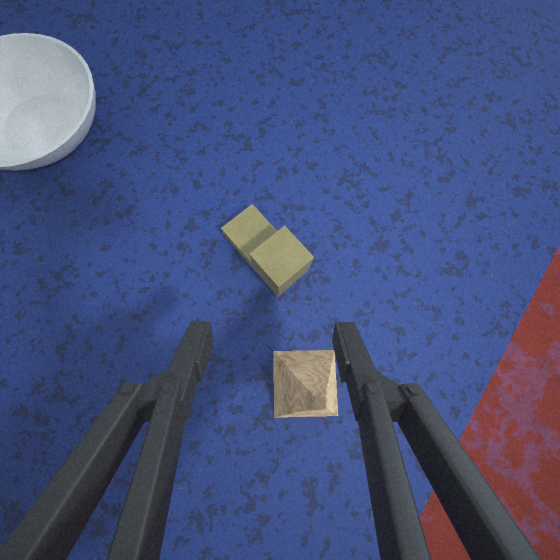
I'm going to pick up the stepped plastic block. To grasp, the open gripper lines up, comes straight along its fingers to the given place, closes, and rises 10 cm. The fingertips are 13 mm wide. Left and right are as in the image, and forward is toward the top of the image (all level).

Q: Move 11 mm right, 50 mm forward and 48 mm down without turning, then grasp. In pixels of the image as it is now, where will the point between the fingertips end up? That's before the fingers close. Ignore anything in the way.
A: (288, 262)

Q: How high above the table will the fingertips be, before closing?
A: 45 mm

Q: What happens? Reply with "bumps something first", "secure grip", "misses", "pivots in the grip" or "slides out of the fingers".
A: slides out of the fingers
